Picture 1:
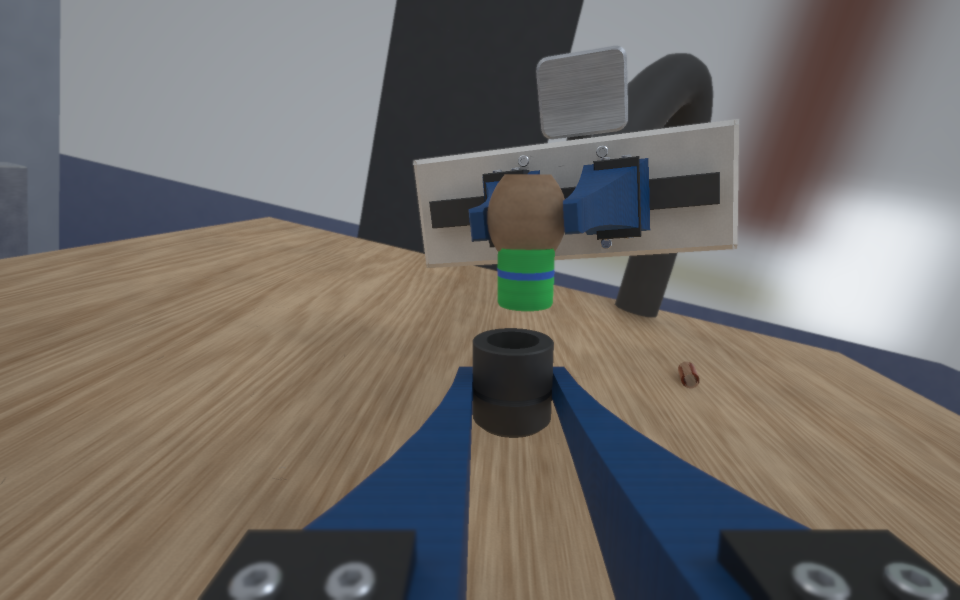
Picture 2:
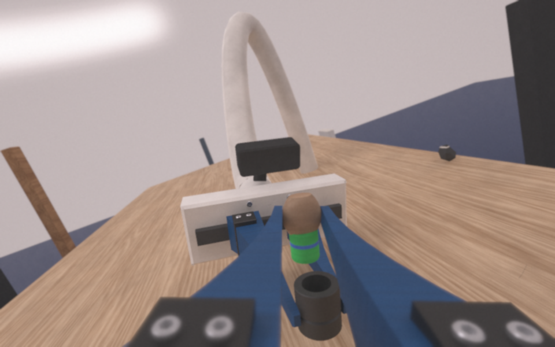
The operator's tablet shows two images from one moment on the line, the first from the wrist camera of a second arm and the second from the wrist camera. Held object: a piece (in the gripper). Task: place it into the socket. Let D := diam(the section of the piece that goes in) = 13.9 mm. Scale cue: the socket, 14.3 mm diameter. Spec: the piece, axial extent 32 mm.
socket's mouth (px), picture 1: (513, 339)
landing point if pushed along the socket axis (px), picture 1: (523, 347)

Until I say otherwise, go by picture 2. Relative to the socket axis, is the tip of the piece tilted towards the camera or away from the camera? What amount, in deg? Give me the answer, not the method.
0°
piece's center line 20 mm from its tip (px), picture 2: (302, 218)
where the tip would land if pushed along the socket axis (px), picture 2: (307, 277)
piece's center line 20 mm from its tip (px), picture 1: (526, 224)
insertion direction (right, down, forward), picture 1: [0.00, 0.97, 0.24]
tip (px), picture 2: (305, 256)
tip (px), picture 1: (524, 304)
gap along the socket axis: 11.4 mm

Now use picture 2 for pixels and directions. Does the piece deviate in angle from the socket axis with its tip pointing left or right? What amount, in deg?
0°
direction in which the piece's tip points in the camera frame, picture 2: [0.10, 0.98, 0.20]

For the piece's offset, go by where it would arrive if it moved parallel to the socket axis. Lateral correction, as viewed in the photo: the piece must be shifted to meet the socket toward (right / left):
Right

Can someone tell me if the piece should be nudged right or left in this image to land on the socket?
It should be nudged right.
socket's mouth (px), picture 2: (316, 283)
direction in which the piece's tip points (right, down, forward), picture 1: [0.00, 0.97, 0.24]

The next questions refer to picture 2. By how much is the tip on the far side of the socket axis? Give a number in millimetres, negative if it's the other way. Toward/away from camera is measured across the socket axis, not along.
4.8

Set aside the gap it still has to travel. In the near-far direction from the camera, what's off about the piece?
It's too far from the camera.
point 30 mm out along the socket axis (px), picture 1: (515, 227)

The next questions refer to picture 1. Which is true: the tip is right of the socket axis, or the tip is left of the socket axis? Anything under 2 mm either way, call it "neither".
right

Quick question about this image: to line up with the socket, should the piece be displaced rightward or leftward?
It should be displaced leftward.
